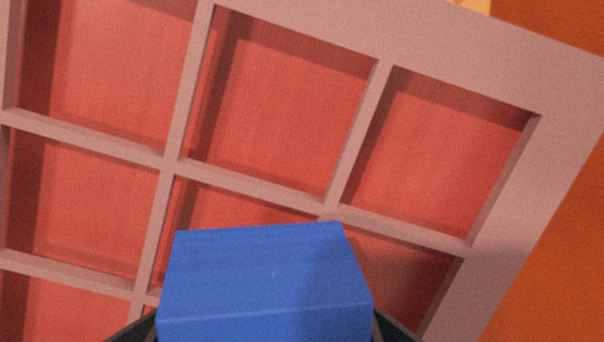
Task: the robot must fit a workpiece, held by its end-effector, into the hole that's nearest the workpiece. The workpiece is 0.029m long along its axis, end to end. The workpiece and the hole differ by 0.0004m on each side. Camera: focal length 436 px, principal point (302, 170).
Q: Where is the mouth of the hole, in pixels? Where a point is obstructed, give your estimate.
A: (229, 256)
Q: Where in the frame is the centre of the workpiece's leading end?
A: (261, 290)
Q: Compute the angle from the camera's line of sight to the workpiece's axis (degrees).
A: 39°
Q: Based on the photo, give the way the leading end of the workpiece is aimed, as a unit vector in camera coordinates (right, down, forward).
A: [-0.14, -0.40, 0.91]
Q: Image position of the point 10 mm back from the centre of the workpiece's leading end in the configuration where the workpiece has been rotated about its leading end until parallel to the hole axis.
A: (258, 317)
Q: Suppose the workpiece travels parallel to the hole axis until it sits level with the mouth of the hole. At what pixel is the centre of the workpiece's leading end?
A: (265, 264)
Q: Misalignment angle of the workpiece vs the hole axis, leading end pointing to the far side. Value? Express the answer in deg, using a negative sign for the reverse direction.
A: 0
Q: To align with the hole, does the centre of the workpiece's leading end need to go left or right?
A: Left
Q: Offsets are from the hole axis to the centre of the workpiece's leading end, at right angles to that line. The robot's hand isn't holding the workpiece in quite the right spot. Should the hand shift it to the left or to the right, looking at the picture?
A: It should shift it to the left.
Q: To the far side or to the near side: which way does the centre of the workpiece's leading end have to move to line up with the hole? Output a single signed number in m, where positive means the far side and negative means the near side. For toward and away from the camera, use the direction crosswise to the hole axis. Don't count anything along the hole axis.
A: -0.001
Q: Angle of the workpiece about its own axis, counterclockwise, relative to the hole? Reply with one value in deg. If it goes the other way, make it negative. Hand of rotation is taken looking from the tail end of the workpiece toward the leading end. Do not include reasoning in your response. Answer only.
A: 18
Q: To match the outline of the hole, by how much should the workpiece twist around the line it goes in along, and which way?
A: Clockwise, 18°.
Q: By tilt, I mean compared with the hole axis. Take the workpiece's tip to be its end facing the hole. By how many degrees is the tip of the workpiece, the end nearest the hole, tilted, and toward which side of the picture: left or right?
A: 8° to the left
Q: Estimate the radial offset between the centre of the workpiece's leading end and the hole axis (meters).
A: 0.010 m
